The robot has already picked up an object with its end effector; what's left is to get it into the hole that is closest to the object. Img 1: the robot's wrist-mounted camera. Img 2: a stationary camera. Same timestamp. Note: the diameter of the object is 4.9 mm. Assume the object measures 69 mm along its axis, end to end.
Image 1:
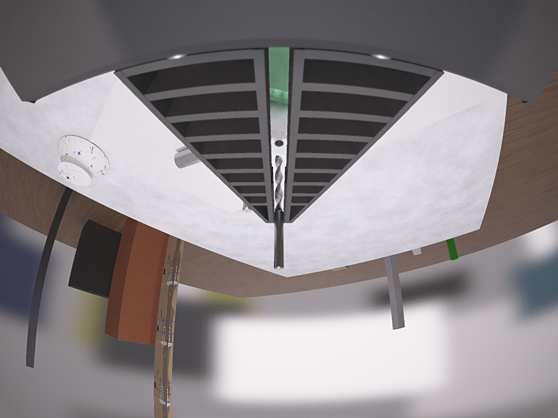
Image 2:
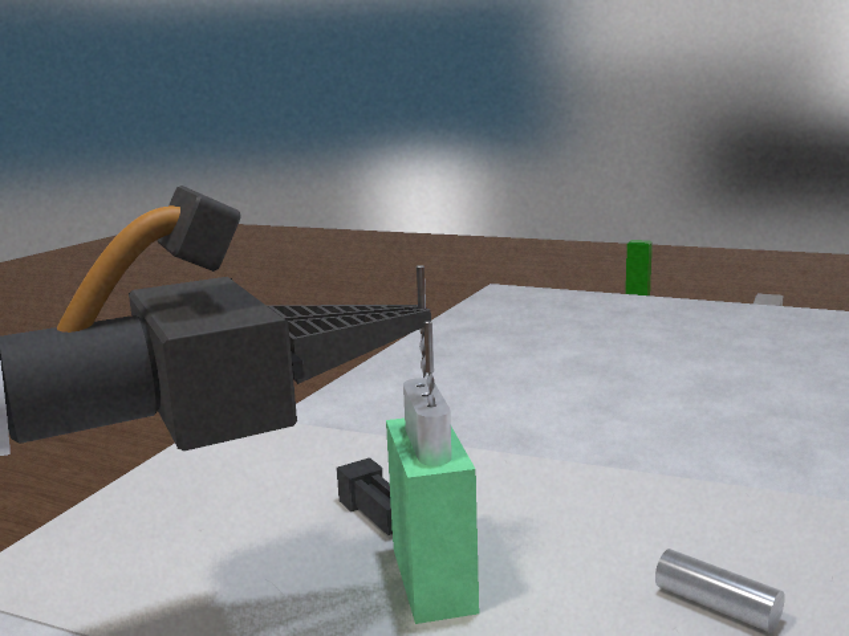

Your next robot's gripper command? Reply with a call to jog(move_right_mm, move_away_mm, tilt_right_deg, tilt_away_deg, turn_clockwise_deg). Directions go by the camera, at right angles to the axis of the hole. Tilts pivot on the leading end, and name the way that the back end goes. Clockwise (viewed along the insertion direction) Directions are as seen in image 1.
jog(0.1, 0.3, 0, 0, 0)
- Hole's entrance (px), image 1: [279, 143]
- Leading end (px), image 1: [279, 157]
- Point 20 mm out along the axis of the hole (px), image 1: [279, 167]
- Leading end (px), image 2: [424, 376]
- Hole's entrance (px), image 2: [425, 395]
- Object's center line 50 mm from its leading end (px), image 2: [421, 297]
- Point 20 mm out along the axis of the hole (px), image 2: [424, 364]
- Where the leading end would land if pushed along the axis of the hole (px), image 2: [425, 395]
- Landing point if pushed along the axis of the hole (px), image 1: [278, 143]
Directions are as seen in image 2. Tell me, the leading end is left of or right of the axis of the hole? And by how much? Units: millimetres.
Left, 0.2 mm
